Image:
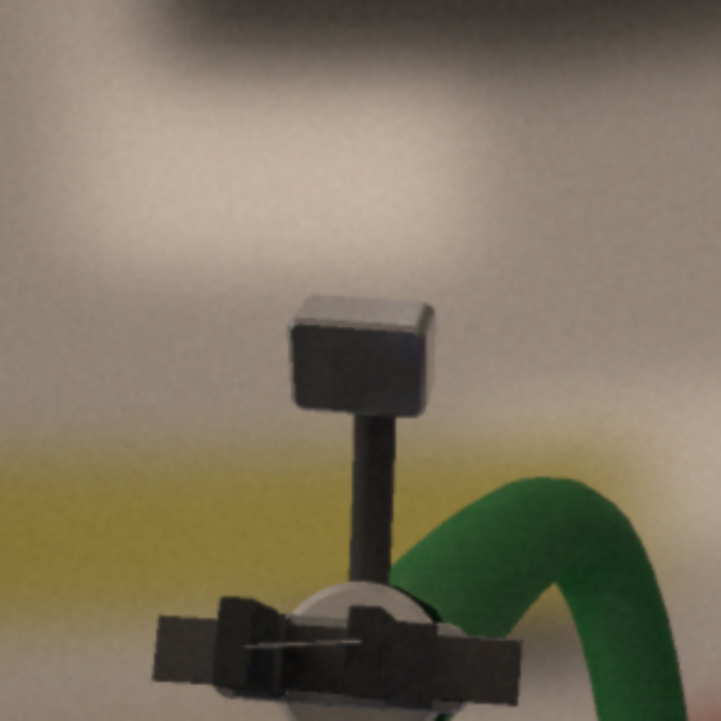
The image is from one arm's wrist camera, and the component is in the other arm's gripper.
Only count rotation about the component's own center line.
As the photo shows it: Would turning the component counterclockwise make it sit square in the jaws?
no
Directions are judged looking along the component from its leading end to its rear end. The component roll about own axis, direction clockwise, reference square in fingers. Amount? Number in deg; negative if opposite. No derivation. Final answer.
-7
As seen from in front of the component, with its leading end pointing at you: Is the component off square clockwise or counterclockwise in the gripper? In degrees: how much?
counterclockwise, 7°
